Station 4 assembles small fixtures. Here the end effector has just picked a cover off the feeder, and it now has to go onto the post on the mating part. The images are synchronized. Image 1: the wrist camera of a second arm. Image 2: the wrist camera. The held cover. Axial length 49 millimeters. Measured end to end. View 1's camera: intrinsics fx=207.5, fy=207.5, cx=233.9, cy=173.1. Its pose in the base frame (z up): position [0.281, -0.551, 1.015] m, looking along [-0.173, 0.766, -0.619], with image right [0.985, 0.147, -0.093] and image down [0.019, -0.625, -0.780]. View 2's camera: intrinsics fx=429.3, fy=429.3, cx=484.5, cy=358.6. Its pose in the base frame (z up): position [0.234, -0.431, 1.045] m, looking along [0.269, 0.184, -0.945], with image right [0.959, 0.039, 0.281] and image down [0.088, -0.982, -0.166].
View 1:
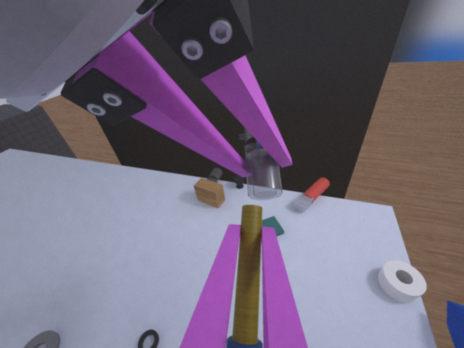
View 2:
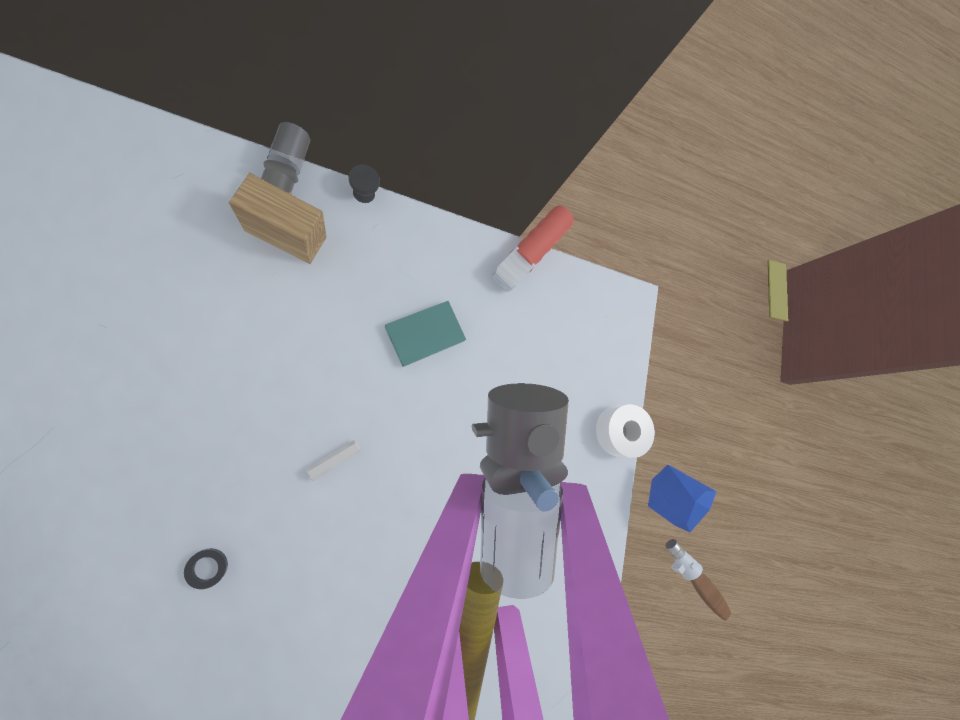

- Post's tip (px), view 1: x=252, y=207
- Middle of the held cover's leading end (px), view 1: x=265, y=194
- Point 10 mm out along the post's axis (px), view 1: x=253, y=191
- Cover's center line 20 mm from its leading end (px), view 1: x=261, y=164
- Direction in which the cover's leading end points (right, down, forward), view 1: [0.03, 0.90, -0.44]
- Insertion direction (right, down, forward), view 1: [-0.09, 0.91, -0.41]
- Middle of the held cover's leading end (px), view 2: x=517, y=569
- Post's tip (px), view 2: x=482, y=577
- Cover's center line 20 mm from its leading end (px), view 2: x=521, y=504
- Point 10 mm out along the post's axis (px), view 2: x=488, y=546
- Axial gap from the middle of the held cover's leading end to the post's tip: 6.5 mm
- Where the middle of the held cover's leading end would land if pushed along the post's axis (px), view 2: x=512, y=589
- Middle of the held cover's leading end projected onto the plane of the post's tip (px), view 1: x=264, y=205
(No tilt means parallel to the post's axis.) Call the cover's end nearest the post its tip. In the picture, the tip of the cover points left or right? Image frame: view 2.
right
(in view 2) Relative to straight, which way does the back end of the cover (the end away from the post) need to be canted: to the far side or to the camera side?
Far side
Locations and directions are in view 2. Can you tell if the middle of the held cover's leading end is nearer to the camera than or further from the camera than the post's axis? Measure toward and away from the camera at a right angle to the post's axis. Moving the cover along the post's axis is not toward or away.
Nearer
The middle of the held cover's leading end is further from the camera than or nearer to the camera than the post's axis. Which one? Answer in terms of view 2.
Nearer
